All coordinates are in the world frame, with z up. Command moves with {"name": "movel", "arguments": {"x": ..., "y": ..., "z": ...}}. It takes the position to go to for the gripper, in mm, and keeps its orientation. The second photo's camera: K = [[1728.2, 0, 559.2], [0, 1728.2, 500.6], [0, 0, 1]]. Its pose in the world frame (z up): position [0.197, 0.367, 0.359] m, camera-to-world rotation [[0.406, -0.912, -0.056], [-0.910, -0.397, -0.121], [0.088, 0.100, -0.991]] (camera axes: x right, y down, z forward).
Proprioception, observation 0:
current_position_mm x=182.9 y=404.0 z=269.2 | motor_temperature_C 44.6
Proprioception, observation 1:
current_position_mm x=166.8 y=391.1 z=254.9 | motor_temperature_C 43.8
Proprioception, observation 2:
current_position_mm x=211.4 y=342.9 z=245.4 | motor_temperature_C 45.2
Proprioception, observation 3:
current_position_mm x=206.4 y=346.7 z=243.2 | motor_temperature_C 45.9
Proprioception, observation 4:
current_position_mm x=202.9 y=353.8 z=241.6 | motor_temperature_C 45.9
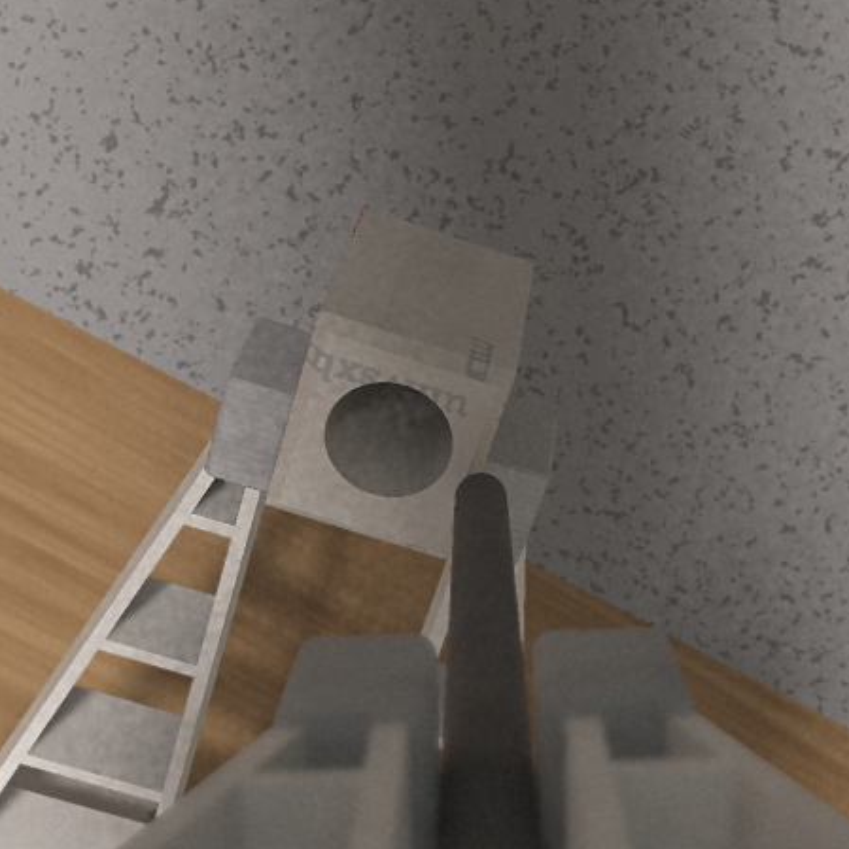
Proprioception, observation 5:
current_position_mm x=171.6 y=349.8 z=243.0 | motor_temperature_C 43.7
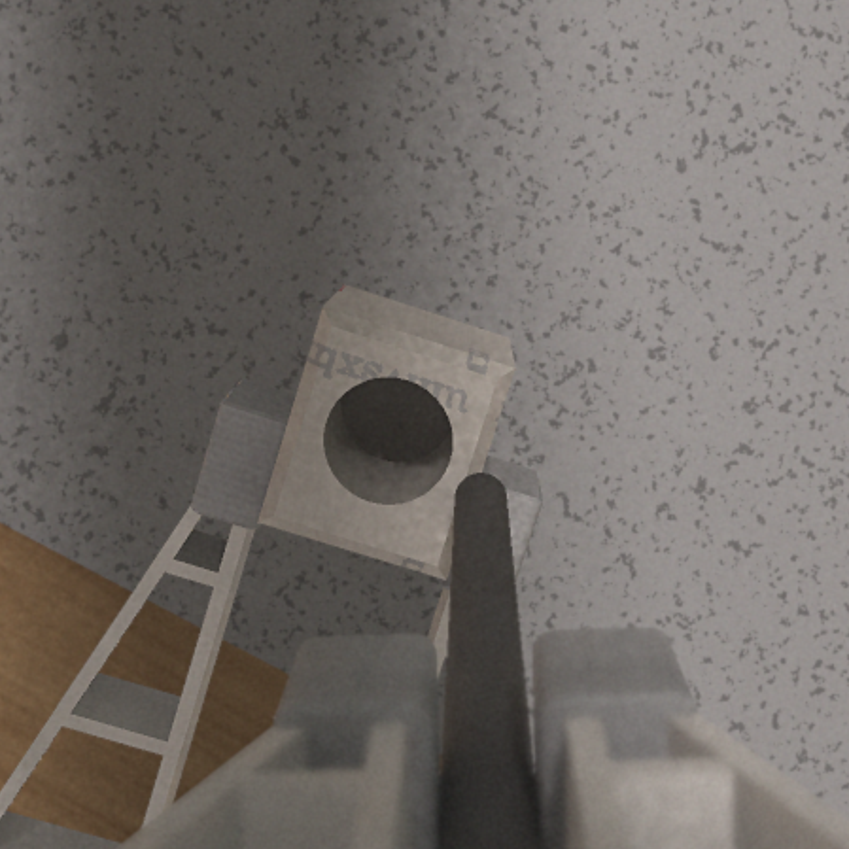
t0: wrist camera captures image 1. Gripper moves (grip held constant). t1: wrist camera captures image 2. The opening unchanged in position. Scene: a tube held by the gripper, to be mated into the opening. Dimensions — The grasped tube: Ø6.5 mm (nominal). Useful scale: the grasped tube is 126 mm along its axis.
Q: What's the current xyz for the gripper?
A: x=171.6 y=349.8 z=243.0
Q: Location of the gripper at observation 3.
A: x=206.4 y=346.7 z=243.2
